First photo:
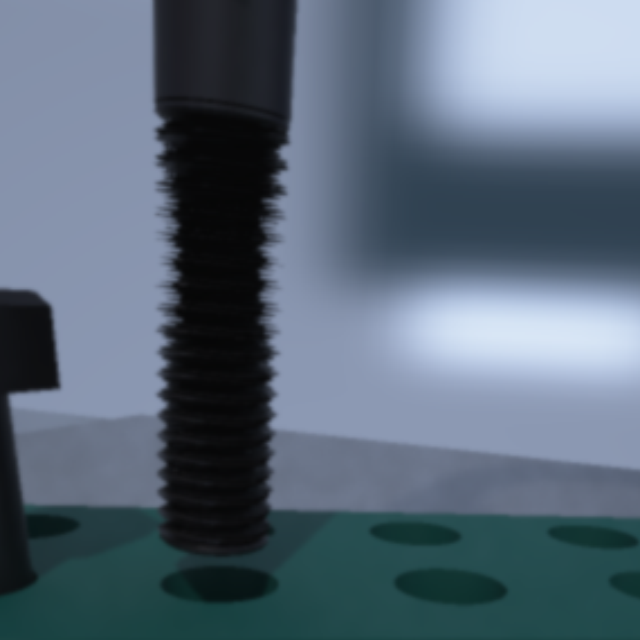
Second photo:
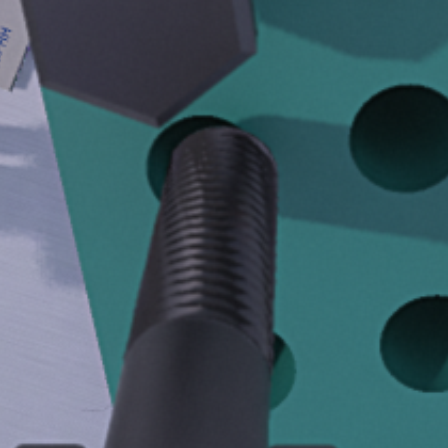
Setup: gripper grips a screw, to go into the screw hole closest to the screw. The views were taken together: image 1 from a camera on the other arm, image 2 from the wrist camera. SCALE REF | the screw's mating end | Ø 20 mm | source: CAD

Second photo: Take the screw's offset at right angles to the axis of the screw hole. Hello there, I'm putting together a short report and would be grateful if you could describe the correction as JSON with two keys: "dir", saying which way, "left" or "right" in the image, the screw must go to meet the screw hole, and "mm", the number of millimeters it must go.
{"dir": "left", "mm": 3.6}
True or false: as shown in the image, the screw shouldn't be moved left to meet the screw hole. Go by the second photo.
False
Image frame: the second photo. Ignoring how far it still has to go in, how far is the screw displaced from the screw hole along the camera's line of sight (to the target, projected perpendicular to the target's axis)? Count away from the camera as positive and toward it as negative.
-2.0 mm
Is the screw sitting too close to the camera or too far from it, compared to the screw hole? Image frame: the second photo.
Too close
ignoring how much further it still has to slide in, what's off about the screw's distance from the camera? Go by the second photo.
it's too close
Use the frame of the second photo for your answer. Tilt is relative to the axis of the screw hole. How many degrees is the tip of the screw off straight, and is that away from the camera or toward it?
3°, toward the camera
